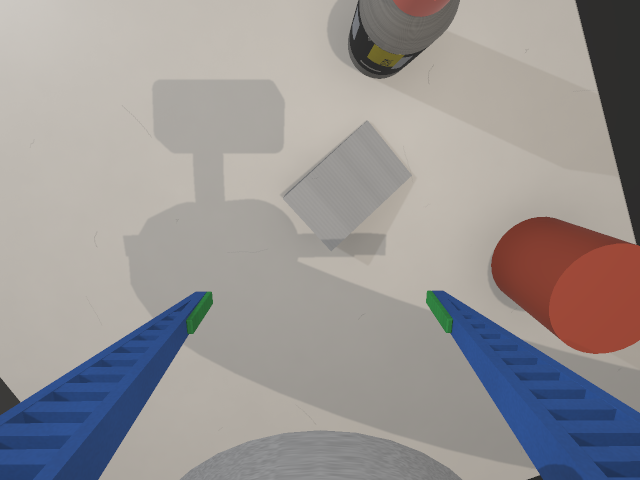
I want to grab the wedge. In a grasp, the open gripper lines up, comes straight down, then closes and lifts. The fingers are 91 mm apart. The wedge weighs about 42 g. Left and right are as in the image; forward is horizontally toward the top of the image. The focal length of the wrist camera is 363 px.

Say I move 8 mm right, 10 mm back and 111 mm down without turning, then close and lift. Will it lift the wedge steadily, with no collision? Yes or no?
No

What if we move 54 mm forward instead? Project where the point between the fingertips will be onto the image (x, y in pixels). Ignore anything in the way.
(320, 167)

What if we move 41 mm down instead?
(319, 265)

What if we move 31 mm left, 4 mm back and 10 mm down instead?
(250, 296)

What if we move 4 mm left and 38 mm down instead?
(311, 267)

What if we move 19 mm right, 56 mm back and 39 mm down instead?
(353, 359)

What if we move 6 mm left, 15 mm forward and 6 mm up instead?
(303, 269)

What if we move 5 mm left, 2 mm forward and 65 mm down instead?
(311, 248)

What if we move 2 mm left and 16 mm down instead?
(314, 282)
